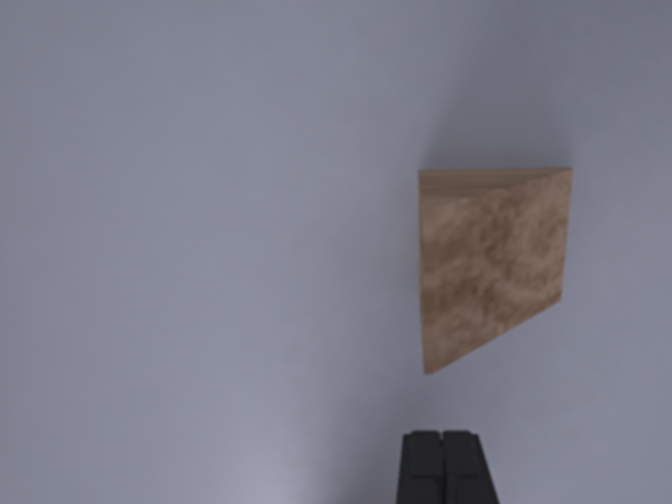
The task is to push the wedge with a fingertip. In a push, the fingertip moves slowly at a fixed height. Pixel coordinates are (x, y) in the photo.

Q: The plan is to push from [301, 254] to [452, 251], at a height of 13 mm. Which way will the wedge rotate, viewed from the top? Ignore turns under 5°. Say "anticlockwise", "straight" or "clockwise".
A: straight
